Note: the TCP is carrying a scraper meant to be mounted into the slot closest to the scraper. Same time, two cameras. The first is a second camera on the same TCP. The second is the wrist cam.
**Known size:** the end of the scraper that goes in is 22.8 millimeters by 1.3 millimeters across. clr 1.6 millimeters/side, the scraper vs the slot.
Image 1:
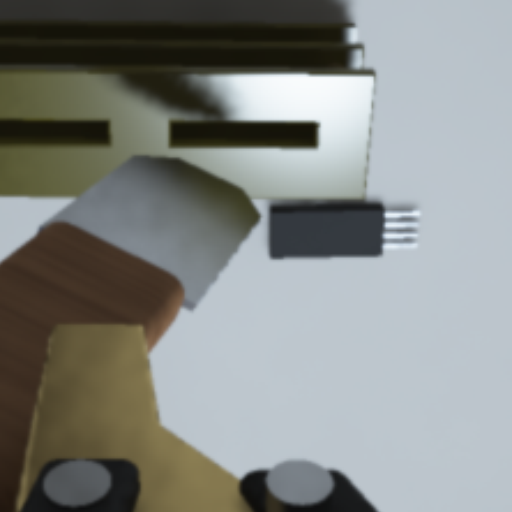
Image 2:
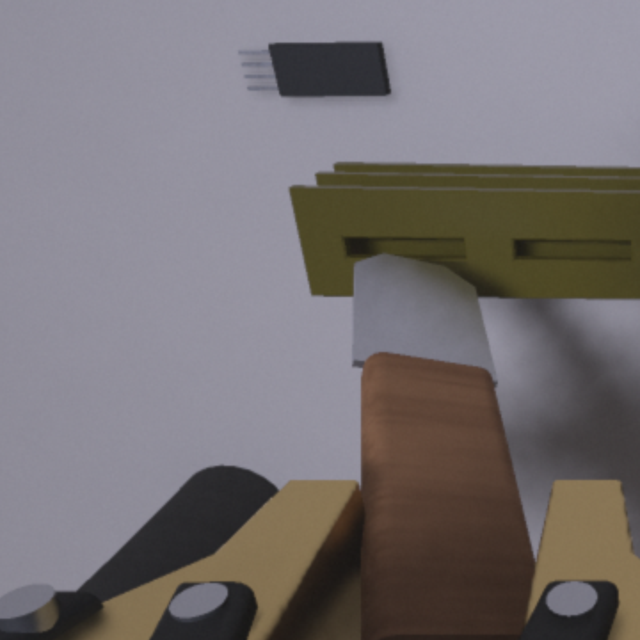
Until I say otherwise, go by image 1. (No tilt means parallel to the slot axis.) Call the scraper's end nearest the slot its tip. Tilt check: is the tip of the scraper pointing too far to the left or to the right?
right
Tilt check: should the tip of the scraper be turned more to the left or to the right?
left
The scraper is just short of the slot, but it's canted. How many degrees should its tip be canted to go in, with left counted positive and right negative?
+16.3°
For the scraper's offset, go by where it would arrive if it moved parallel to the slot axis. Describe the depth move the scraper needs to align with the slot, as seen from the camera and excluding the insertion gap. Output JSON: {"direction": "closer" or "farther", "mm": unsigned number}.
{"direction": "closer", "mm": 1.1}
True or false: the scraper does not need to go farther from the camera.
True
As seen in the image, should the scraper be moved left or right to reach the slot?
Right
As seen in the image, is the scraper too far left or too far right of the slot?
Too far left
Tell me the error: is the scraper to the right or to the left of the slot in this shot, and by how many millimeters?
To the left, 6.1 millimeters
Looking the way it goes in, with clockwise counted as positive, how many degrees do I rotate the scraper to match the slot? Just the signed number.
-19.7
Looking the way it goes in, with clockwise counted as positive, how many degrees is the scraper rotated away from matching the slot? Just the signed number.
+19.7
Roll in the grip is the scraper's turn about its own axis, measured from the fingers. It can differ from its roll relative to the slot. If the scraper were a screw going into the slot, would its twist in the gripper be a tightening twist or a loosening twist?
It would be a tightening twist of 21.0 degrees.
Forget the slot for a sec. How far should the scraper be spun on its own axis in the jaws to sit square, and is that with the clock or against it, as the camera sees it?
21.0 degrees against the clock
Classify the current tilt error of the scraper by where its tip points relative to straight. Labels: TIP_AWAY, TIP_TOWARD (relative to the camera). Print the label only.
TIP_AWAY
